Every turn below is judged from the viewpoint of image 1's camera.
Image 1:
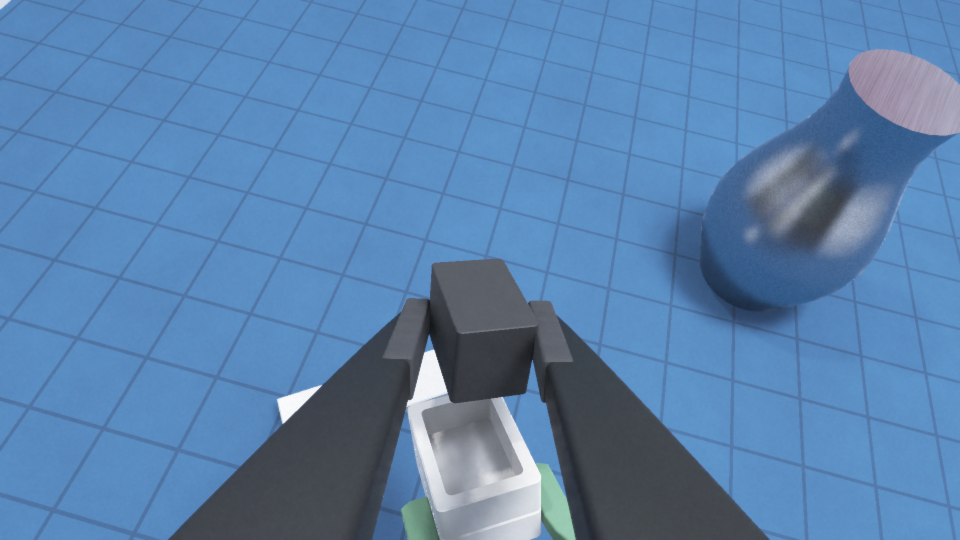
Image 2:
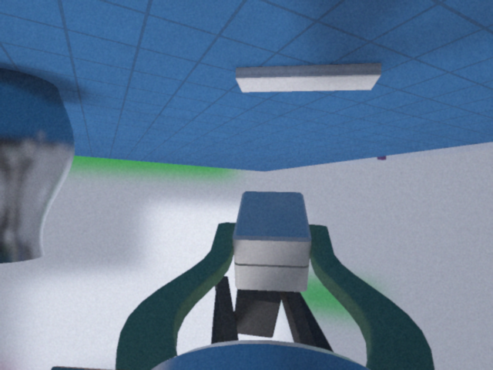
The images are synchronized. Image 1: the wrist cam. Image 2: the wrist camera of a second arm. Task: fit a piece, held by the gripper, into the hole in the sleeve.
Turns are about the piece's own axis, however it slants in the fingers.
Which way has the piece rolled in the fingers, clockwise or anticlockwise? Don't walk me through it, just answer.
Anticlockwise

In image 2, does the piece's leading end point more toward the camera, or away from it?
Toward

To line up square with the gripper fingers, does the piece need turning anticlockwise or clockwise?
Clockwise
